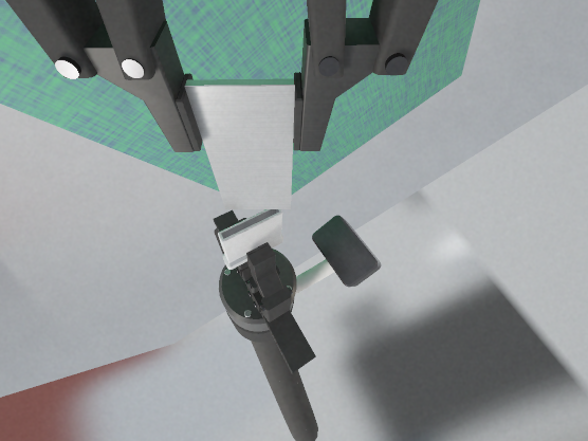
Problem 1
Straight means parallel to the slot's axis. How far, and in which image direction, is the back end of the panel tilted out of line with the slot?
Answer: 2° to the left

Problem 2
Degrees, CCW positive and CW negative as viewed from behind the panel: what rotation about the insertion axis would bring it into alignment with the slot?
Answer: 31°

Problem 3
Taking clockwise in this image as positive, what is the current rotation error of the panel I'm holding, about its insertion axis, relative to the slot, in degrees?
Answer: +31°

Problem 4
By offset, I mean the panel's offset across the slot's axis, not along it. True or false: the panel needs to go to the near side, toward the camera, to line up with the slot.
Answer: True

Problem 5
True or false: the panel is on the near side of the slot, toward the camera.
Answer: False

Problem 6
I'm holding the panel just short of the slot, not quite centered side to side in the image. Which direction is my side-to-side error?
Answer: Rightward.

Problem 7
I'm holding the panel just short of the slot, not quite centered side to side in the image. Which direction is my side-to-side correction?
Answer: Leftward.
